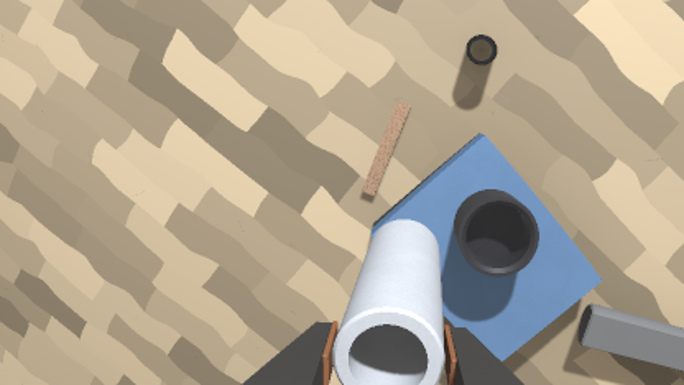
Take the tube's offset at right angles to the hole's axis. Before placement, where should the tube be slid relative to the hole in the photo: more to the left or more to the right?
It should be slid more to the right.

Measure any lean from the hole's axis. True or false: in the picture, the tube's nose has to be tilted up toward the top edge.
False

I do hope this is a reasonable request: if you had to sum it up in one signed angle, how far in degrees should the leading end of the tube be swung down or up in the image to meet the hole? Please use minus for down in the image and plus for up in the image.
-2°

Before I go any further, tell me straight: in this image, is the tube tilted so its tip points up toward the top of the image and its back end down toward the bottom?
Yes

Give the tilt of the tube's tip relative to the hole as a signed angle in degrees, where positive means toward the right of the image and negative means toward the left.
+2°

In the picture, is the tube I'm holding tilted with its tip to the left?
No

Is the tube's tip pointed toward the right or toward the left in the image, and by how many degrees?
Toward the right, 2°
